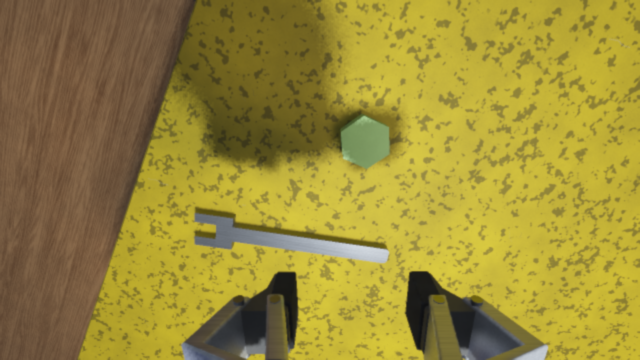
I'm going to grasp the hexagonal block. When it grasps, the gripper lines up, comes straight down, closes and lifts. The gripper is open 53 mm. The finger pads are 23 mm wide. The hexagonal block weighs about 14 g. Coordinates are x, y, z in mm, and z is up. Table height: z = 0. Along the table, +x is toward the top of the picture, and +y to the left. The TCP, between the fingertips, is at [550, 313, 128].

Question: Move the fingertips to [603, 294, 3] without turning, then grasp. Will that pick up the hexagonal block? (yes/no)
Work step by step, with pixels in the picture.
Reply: Open fingertips: [332, 135] and [397, 133]
Their height above the table: 3 mm
Way in: clear.
The fingers overlap it by 10 mm from their tips.
Width at the pads: 37 mm
Once gripped, the pads press on it head-on.
Weight: about 14 g
Center of mass: [364, 141], 5 mm horizontally from the middle of where it's gripped
The pads can hold that.
Answer: yes
